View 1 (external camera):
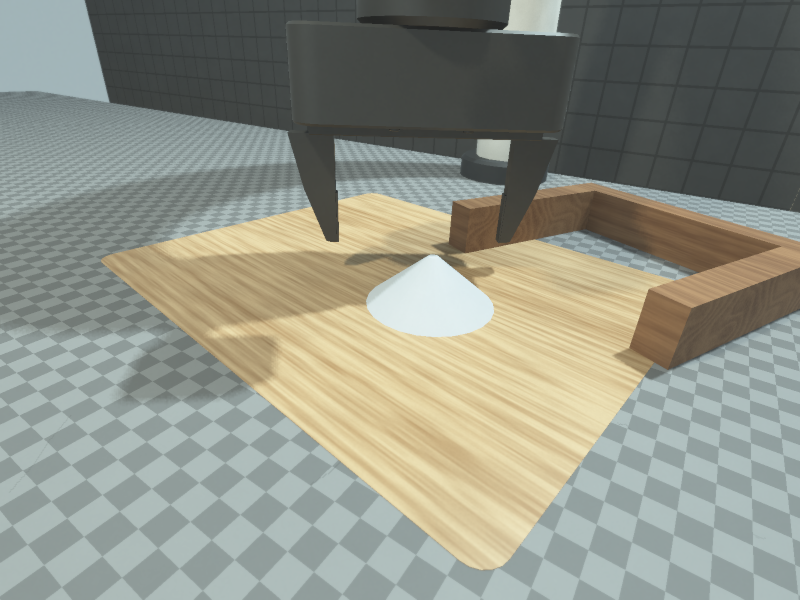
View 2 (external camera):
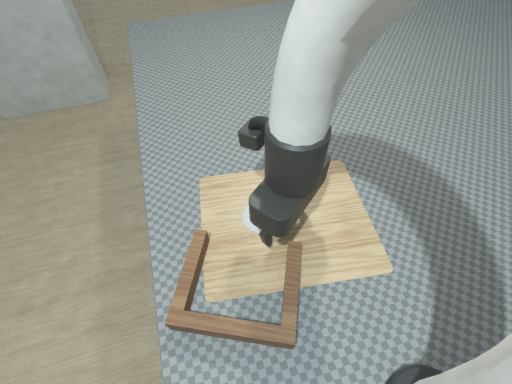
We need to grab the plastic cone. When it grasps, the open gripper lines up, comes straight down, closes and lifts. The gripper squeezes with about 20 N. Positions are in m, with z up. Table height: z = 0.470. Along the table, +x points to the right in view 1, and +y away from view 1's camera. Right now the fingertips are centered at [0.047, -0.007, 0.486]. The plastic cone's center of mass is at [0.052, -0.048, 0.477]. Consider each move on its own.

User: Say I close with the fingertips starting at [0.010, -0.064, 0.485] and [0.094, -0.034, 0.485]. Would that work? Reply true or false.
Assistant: false

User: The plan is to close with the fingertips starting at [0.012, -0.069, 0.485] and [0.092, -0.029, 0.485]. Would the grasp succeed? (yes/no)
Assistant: no
